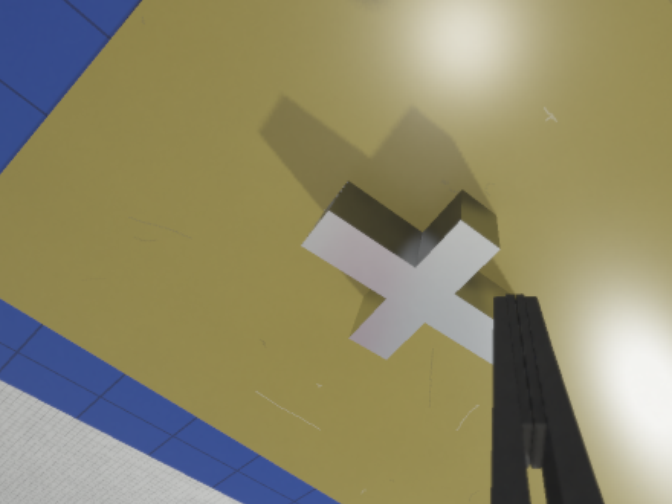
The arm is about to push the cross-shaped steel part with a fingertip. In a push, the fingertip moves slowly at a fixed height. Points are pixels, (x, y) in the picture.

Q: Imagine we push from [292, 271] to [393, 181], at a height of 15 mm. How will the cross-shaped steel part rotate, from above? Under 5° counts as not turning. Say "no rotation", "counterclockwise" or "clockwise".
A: clockwise
